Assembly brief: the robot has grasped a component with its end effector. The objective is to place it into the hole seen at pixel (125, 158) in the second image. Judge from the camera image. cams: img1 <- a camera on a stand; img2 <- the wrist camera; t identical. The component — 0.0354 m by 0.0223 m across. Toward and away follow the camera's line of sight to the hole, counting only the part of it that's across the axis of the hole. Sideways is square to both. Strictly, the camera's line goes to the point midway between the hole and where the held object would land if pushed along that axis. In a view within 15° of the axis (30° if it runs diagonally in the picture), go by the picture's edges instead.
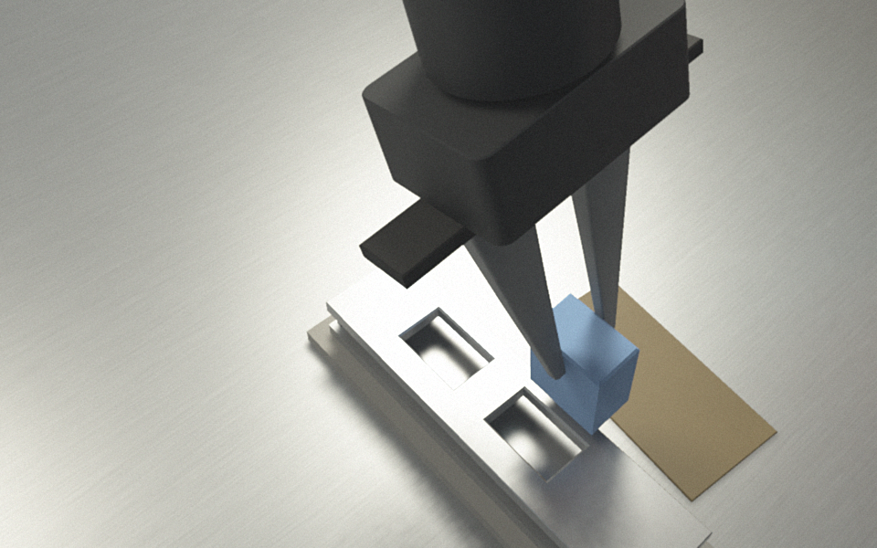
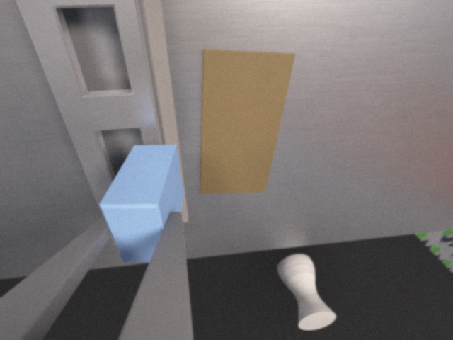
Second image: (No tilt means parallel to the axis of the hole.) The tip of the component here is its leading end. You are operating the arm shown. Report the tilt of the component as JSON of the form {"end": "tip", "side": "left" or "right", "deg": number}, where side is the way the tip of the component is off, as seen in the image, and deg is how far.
{"end": "tip", "side": "right", "deg": 7}

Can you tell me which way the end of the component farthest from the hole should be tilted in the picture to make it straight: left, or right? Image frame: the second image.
Right

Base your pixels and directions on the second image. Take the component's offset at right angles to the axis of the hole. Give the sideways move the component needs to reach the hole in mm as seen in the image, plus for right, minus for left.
-21 mm

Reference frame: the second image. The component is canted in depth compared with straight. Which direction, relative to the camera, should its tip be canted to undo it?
Away from the camera
